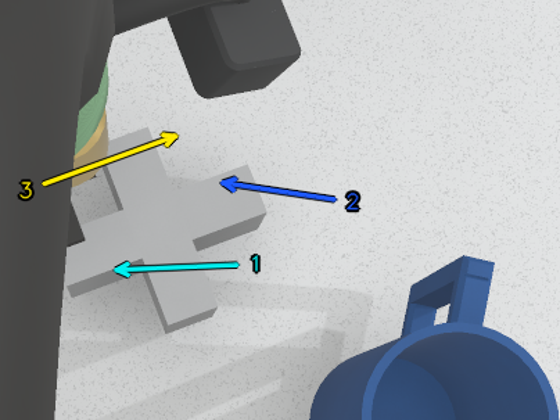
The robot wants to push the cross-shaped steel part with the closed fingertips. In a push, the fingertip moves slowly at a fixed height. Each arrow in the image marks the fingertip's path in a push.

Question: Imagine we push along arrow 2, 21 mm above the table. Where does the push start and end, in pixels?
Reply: From (334, 199) to (223, 182)

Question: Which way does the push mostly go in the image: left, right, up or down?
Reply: left

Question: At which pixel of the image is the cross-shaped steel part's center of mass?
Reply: (157, 233)

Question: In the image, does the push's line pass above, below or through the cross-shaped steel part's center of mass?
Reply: Above it

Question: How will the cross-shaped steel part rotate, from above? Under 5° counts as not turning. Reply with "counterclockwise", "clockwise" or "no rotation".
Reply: counterclockwise
